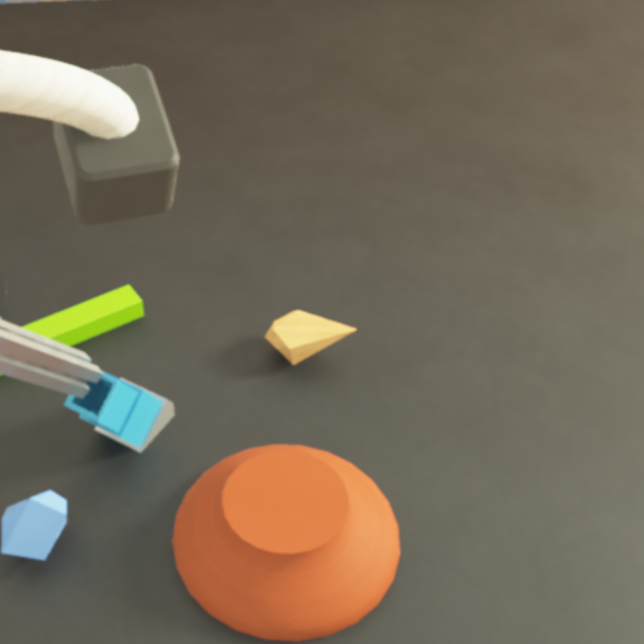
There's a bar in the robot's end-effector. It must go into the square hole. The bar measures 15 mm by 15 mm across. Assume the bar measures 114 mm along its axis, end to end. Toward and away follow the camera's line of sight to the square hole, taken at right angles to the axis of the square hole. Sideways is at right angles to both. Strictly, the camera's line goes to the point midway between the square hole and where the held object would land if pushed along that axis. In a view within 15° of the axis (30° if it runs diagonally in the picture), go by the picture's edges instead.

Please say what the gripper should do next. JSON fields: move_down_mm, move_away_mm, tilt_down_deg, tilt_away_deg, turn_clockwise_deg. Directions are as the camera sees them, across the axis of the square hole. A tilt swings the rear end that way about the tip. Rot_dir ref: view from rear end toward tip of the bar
{"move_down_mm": 5.3, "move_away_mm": -6.4, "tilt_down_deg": -5, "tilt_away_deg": 0, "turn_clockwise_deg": -20}

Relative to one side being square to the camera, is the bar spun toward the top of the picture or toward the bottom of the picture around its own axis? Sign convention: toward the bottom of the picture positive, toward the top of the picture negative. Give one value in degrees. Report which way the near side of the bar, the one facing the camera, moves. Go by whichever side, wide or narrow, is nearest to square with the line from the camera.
25

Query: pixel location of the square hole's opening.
[91, 393]

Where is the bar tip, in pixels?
[83, 375]

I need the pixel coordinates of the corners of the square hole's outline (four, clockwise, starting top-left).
[85, 371], [112, 384], [96, 415], [70, 402]

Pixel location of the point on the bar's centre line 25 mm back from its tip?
[55, 365]

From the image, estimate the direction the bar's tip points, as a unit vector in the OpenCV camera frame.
[0.38, 0.24, 0.89]

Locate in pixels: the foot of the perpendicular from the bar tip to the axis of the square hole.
[88, 391]

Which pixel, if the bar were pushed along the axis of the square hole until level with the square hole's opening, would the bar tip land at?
[86, 377]

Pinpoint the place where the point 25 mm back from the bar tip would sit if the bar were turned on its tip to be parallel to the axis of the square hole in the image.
[57, 360]
